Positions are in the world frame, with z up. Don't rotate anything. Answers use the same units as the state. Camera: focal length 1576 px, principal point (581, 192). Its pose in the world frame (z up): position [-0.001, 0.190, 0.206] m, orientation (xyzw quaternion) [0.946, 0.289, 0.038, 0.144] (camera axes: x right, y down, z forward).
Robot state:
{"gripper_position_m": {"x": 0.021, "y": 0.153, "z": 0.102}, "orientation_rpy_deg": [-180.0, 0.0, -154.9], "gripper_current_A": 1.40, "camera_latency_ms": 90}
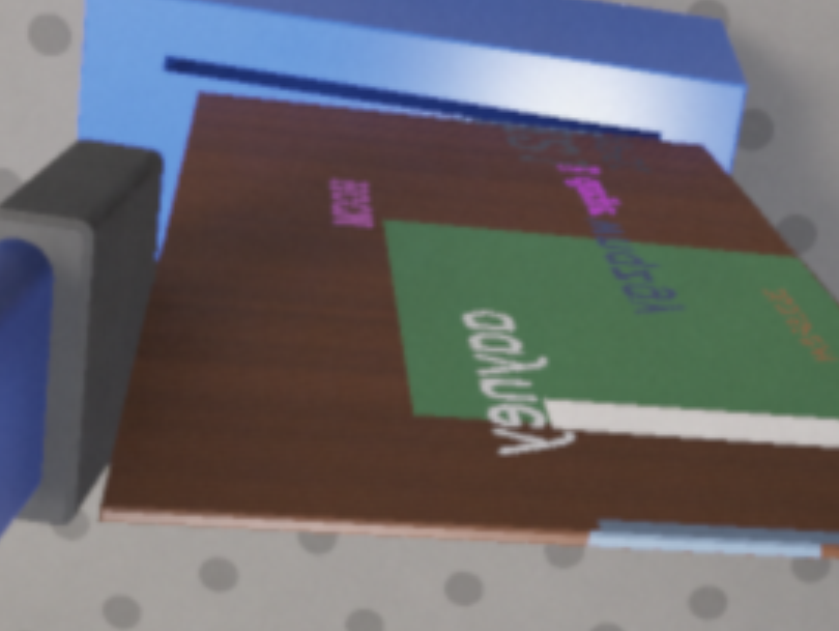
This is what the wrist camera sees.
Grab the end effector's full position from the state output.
{"x": 0.021, "y": 0.153, "z": 0.102}
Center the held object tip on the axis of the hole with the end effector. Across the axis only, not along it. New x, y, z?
{"x": 0.016, "y": 0.151, "z": 0.102}
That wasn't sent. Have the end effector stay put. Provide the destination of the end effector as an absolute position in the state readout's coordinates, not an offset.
{"x": 0.021, "y": 0.153, "z": 0.102}
